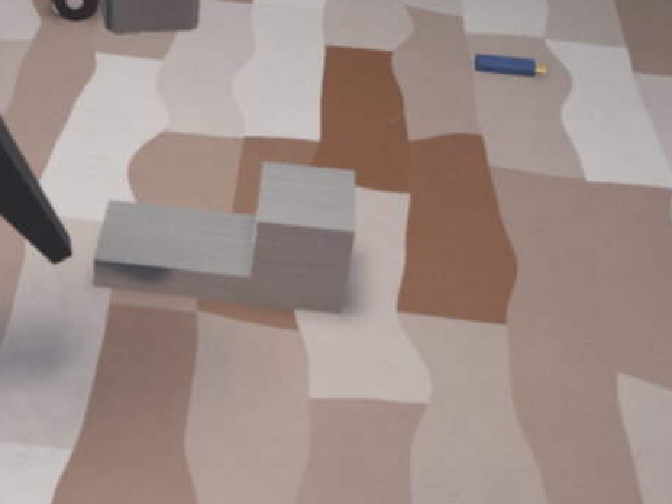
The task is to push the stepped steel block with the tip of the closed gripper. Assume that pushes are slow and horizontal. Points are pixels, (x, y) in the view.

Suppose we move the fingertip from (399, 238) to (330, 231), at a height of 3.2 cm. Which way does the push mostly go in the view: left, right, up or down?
left

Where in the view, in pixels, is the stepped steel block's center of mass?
(255, 242)

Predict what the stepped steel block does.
It slides along with almost no turn.
